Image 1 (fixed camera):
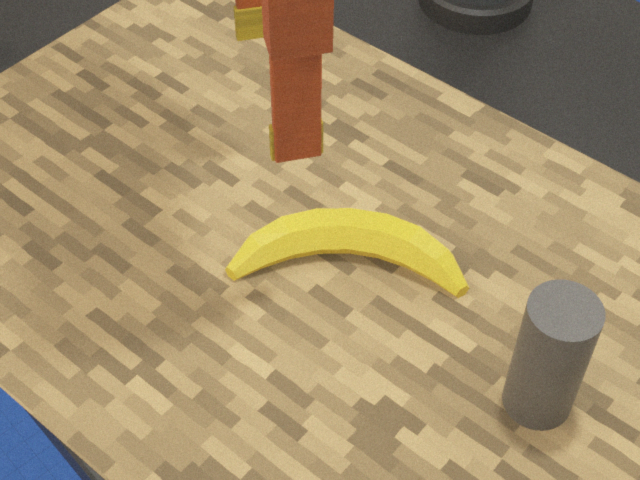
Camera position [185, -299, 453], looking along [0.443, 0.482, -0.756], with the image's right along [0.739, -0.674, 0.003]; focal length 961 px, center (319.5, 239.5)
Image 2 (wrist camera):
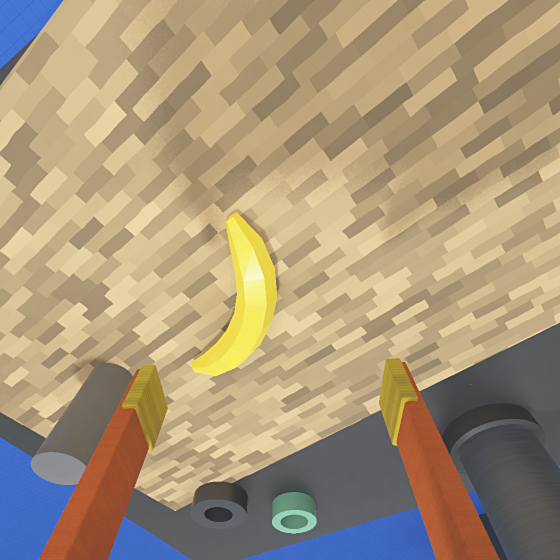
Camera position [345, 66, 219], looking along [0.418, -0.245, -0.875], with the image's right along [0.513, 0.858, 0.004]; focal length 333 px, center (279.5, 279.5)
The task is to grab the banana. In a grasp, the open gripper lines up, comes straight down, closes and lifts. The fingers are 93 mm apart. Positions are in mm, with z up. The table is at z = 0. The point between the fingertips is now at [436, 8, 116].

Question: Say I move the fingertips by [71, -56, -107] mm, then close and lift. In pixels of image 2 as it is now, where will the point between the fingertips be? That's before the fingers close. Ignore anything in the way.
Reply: [261, 364]

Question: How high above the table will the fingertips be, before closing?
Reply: 10 mm

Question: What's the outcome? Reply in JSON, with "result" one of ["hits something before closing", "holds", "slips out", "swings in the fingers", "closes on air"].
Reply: {"result": "hits something before closing"}
